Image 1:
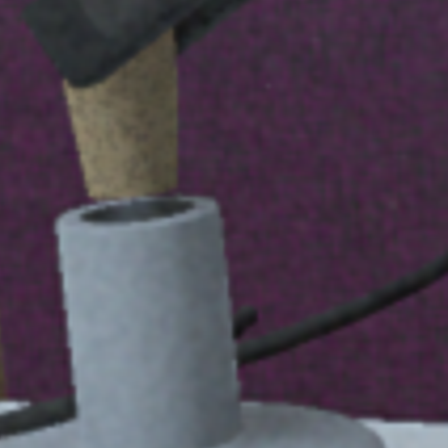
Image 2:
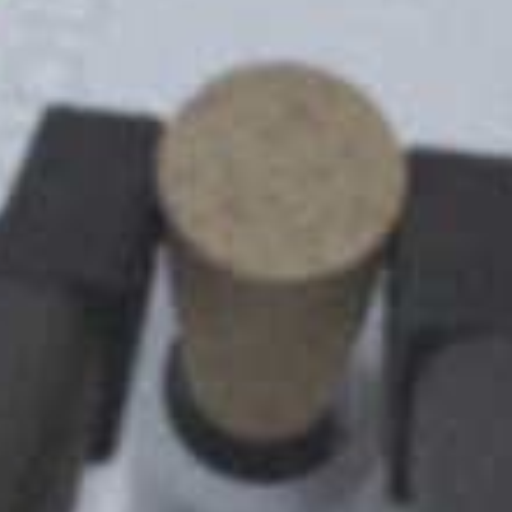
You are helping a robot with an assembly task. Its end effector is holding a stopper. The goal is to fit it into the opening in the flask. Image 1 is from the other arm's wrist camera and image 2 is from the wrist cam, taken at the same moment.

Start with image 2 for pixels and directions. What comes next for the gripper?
It's lined up and straight, so push it straight in.
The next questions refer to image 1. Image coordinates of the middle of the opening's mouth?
(137, 211)
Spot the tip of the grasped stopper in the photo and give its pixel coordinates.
(133, 189)
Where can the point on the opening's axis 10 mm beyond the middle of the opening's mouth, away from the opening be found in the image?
(130, 144)
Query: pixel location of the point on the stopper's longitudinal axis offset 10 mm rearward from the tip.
(125, 123)
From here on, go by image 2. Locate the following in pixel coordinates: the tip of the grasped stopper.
(263, 363)
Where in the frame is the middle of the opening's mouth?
(260, 383)
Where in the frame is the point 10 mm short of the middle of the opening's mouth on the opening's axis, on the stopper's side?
(266, 333)
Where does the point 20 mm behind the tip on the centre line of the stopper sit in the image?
(273, 252)
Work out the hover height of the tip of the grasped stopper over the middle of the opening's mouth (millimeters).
3
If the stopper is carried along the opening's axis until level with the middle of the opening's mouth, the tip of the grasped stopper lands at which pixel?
(261, 379)
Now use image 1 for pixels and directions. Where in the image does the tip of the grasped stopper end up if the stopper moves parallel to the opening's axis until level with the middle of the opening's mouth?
(135, 211)
